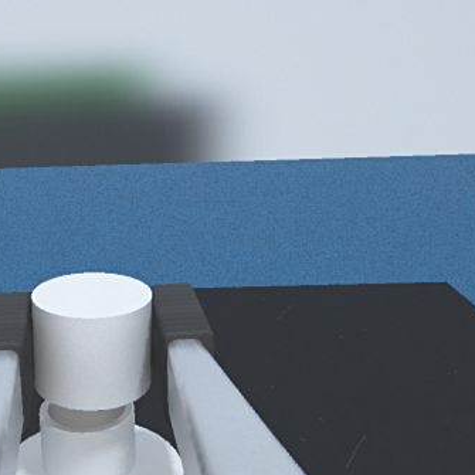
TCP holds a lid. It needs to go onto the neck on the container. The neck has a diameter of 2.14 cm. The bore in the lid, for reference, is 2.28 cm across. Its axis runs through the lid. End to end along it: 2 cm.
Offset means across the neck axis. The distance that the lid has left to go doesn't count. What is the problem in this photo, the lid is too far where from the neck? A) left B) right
B
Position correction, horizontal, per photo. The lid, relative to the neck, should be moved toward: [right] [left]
Left
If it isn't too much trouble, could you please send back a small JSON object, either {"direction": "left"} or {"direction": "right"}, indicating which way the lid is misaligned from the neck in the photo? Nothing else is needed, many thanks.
{"direction": "right"}
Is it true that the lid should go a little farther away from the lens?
Yes
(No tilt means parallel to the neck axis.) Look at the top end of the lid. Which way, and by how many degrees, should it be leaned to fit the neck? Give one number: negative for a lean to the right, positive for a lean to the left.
+2°
